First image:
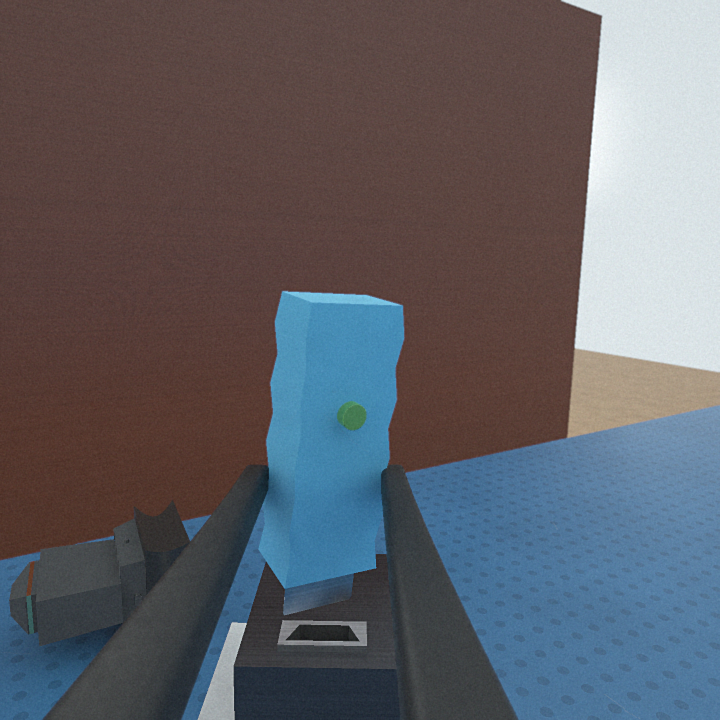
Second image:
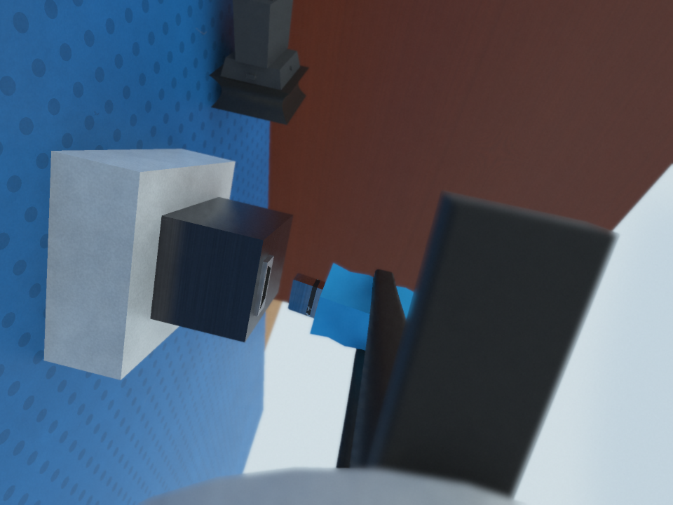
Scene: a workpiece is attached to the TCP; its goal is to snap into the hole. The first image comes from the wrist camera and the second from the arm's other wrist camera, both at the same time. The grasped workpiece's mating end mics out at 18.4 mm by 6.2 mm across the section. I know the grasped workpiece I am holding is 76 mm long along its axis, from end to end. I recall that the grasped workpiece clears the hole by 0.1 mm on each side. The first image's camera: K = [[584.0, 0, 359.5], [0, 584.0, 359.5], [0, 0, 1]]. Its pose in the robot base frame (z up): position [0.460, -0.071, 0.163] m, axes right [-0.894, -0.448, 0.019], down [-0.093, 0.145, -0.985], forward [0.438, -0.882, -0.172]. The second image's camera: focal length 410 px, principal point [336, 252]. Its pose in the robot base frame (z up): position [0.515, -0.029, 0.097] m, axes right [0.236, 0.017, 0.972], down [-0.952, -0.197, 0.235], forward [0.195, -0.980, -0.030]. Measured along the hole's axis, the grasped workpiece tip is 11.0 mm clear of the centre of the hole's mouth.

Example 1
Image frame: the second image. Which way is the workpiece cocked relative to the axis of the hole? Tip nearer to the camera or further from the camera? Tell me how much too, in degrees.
Further, 0.5°
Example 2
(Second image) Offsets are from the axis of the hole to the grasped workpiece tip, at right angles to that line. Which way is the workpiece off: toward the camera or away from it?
Toward the camera, 4 mm.
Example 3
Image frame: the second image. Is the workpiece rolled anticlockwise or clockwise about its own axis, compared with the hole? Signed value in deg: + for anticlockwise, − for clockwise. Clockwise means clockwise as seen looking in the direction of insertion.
29.3
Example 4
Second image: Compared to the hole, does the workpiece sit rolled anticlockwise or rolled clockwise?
Anticlockwise
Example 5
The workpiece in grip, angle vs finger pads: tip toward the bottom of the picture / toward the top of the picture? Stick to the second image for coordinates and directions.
Up
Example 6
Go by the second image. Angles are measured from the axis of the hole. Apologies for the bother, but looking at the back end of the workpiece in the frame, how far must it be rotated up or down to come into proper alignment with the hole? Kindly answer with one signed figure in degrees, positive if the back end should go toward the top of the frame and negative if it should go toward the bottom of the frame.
+5.4°
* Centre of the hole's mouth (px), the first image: [323, 632]
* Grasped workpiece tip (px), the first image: [312, 600]
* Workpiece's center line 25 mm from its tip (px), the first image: [321, 508]
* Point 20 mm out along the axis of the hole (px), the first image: [324, 560]
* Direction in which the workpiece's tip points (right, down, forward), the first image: [-0.10, 0.97, 0.21]
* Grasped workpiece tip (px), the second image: [292, 288]
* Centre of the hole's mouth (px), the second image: [265, 285]
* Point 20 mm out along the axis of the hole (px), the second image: [315, 297]
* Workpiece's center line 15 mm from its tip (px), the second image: [329, 301]
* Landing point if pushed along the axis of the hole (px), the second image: [265, 282]
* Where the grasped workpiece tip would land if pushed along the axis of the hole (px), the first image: [312, 640]
